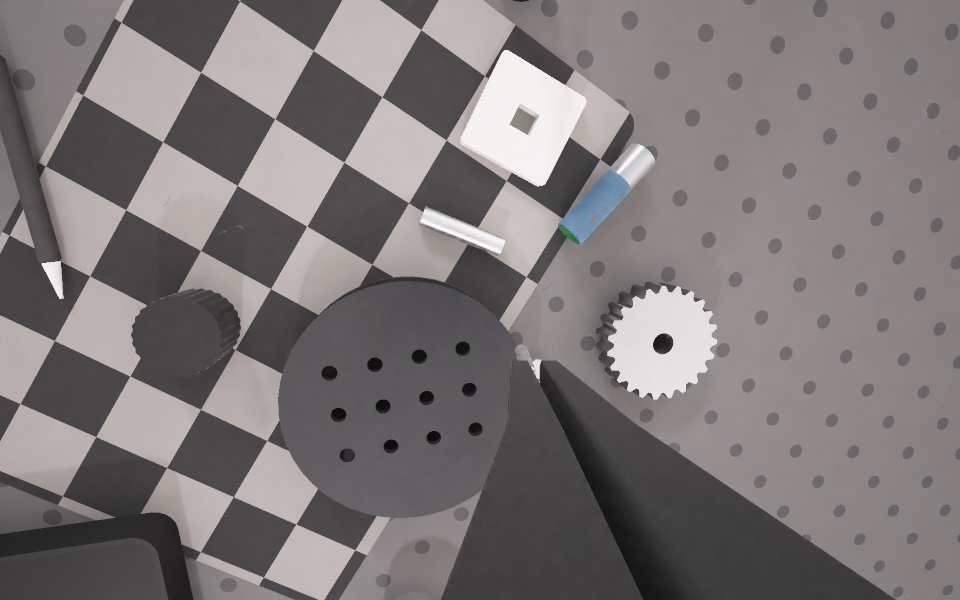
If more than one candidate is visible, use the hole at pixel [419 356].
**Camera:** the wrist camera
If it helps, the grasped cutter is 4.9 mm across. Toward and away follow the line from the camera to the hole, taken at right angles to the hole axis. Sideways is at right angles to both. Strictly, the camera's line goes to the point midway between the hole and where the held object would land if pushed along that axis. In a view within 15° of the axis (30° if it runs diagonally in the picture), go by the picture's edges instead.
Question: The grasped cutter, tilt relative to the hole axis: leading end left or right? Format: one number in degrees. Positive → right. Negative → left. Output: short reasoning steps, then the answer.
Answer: Leading end at [521, 349]
10 mm back along its center line: [523, 357]
If it were straight, that would be at [527, 357]
The difference has a component of 3.4 px left
At about 2.61 px/mm, that's 3.4 / 2.61 = 1.3 mm
Its tail end leans asin(1.3 / 10) = 7° that way, so its leading end points right
So: +7
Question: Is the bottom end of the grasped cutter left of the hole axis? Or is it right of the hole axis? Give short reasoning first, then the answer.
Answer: Leading end at [521, 349], hole at [419, 356]
Gap along the axis ≈ 20.1 mm
Pushed straight in, it lands at [510, 337]
Its miss has a component of 91.2 px right
Scale that way ≈ 2.28 px/mm
Offset = 91.2 / 2.28 = 40.0 mm
So: Right
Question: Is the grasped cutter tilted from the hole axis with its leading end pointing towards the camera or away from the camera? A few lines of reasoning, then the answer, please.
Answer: If it were straight, the grasped cutter would be seen about 21° from end-on
It's seen about 17° from end-on
Its tail end leans 21 - 17 = 4° towards the camera, so its leading end points away from the camera
So: Away
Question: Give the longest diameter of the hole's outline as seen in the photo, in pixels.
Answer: 15
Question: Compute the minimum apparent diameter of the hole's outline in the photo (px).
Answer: 14
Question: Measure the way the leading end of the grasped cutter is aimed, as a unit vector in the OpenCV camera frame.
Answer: [0.00, -0.17, 0.98]
